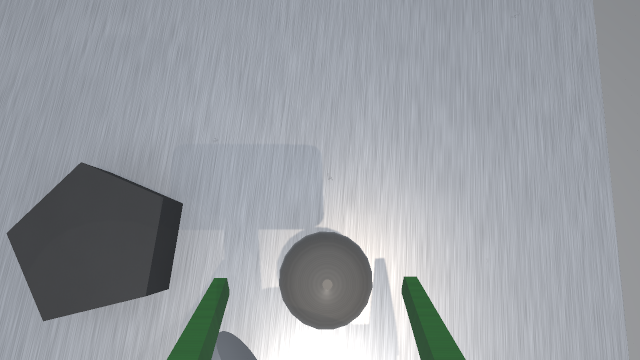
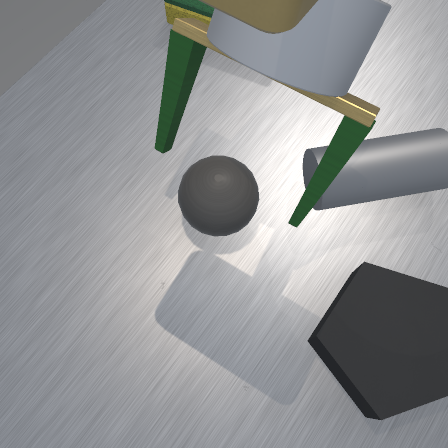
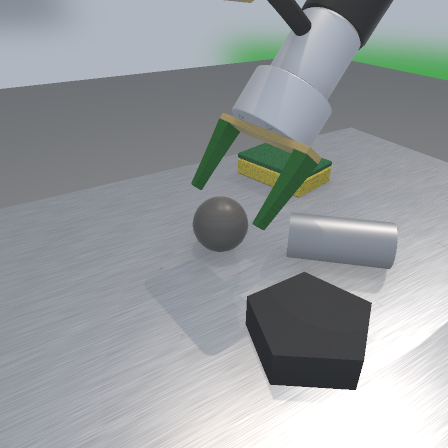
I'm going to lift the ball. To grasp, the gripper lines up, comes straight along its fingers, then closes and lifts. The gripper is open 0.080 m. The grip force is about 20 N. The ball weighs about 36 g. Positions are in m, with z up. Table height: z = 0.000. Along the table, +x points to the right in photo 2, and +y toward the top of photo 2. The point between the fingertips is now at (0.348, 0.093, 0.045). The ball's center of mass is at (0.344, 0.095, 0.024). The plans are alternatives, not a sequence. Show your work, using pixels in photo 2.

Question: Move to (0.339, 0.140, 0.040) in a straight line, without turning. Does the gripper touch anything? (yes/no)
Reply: Path of the gripper's tip: (226, 185) to (210, 116)
Height above the table: 0.045 m to 0.040 m
Nothing is in the way.
Answer: no

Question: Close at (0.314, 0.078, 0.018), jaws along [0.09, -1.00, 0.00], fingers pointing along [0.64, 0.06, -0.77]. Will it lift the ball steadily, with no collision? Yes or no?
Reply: Open fingertips: (166, 166) and (172, 291)
Their height above the table: 0.018 m
Way in: clear.
Between the pads: nothing. They close 0.004 m to the side of it.
Answer: No

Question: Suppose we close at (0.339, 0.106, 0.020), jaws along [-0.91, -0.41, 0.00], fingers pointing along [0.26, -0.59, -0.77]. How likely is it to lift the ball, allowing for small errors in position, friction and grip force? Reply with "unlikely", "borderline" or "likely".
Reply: Open fingertips: (151, 207) and (269, 159)
Their height above the table: 0.020 m
Way in: clear.
The fingers overlap it by 0.019 m from their tips.
Width at the pads: 0.044 m
Once gripped, the pads press on it about 20° from head-on.
Weight: about 36 g
Center of mass: (218, 196)
The pads can hold that.
Answer: likely

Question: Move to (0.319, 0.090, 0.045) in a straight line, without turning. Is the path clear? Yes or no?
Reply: Path of the gripper's tip: (226, 185) to (173, 189)
Height above the table: 0.045 m to 0.045 m
Nothing is in the way.
Answer: Yes

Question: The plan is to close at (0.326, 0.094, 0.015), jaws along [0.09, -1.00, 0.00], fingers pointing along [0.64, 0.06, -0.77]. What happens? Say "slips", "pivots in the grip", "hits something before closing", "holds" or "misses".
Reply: Open fingertips: (185, 148) and (193, 267)
Their height above the table: 0.015 m
Way in: clear.
The fingers overlap it by 0.015 m from their tips.
They meet a corner or a slope.
That's too steep for friction to hold.
Answer: slips

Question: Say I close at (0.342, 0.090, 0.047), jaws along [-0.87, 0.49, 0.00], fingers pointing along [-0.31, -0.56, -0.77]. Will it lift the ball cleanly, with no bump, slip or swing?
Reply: Open fingertips: (152, 156) and (279, 221)
Their height above the table: 0.047 m
Way in: clear.
The fingers overlap it by 0.006 m from their tips.
They meet a corner or a slope.
That's too steep for friction to hold.
Answer: No.
